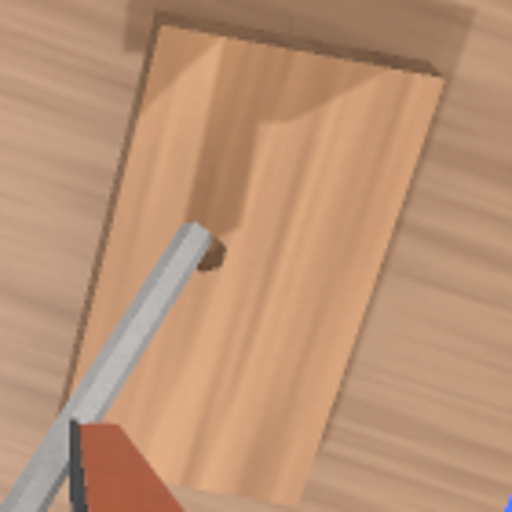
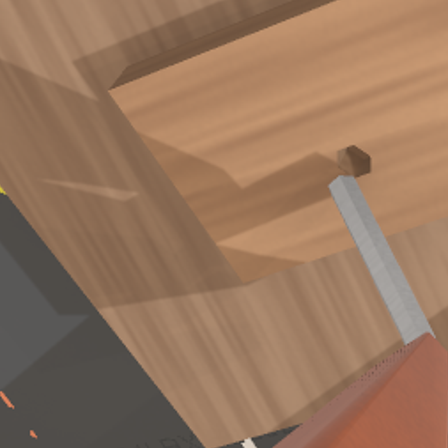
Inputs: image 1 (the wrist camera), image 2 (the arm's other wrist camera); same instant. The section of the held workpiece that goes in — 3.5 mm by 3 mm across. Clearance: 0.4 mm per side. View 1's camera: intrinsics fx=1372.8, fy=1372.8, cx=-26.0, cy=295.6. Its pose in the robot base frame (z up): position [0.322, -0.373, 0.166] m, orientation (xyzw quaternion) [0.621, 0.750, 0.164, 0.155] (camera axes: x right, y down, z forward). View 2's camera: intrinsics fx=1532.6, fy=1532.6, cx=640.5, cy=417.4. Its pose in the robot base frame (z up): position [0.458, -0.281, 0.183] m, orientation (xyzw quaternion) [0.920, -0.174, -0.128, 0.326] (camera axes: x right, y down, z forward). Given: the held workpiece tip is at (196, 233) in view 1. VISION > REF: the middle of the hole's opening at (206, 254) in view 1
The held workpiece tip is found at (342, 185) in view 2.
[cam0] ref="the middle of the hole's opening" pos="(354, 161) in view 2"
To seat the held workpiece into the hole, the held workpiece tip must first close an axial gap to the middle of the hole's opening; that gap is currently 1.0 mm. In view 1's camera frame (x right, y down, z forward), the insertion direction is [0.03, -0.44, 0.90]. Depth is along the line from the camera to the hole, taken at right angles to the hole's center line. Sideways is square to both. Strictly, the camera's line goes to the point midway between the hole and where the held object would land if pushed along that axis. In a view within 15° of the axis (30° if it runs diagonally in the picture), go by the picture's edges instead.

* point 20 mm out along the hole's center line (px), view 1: (233, 346)
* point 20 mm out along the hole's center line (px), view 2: (303, 261)
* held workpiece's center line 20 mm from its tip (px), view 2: (402, 304)
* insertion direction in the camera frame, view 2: [0.12, -0.65, 0.75]
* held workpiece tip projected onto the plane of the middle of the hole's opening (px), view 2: (344, 180)
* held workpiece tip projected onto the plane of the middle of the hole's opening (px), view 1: (195, 229)

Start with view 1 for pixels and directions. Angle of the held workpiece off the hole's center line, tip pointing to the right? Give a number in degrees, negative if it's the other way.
33

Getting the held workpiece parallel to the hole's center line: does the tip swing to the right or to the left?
left

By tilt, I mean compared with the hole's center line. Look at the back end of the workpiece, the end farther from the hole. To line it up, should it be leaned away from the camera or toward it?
Toward it

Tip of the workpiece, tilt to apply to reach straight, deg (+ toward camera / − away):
-11°

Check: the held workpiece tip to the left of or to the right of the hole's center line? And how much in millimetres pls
left, 0.4 mm

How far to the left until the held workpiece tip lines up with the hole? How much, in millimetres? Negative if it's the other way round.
-0.4

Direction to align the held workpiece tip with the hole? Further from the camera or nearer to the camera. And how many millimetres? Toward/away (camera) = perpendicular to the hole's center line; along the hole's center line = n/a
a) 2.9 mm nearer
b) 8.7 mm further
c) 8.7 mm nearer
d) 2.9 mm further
d

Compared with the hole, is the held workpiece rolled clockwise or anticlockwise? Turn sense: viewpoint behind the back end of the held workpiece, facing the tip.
anticlockwise

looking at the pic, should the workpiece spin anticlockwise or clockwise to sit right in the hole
clockwise
